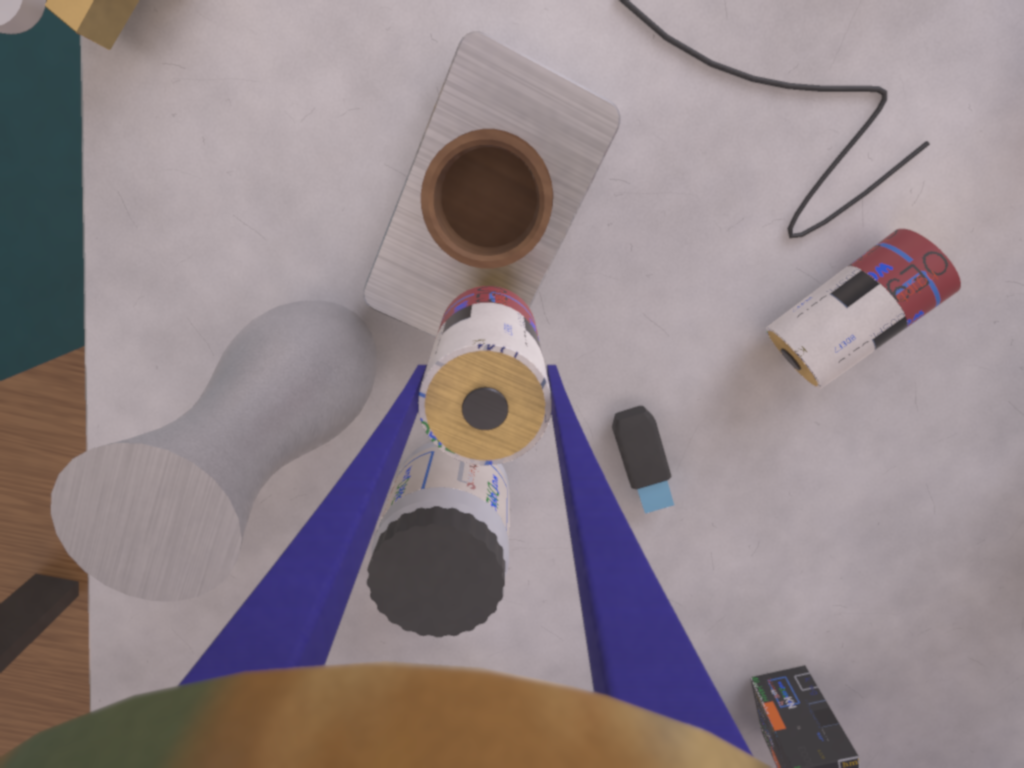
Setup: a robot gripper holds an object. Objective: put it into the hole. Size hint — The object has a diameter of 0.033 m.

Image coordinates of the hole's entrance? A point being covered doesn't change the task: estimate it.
(486, 202)

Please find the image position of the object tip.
(488, 333)

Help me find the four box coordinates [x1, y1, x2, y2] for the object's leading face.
[440, 285, 536, 377]

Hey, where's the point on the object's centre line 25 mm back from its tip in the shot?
(487, 358)

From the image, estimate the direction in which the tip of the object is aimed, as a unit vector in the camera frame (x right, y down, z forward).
[-0.02, -0.38, 0.92]

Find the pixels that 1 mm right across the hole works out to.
3.1

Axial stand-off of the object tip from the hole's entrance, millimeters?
Can't tell exactly from nearly end-on: probably 0 to 7 mm. A look from the side would settle it.

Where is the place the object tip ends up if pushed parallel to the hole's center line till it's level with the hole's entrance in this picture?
(488, 332)

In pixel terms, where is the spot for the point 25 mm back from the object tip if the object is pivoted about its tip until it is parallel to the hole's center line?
(485, 355)

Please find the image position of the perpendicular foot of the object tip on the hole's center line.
(486, 202)

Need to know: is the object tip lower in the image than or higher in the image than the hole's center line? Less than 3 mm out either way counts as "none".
Lower

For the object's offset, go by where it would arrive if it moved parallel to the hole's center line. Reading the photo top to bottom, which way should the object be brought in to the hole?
Toward the top

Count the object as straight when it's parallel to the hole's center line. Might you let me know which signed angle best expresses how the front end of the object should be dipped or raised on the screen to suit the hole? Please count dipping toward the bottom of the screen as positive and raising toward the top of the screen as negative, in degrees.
+2.1°

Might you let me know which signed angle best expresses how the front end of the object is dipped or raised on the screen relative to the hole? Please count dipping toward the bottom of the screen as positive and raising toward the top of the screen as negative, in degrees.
-2.1°

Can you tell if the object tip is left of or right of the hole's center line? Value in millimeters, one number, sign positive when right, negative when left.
0

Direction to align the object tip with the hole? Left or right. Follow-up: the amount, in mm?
0 mm

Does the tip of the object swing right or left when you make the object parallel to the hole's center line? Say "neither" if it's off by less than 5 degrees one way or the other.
neither

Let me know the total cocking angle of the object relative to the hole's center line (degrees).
2.5
